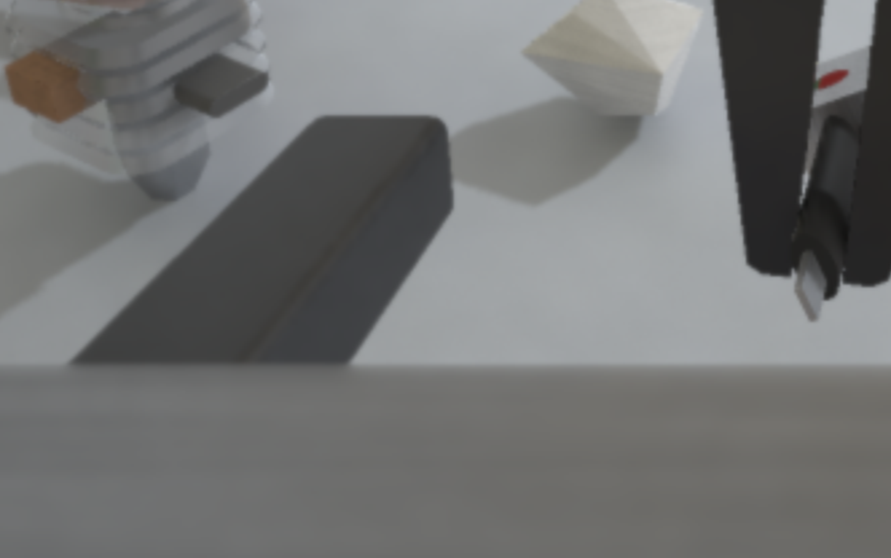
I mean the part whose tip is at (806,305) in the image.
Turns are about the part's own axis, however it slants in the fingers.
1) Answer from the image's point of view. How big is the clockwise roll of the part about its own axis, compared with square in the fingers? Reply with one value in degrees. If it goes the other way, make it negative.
-30

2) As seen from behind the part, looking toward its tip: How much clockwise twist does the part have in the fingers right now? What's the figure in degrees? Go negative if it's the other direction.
30

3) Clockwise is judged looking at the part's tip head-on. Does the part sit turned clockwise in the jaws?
No

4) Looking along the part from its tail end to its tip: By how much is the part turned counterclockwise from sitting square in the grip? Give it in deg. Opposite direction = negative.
-30
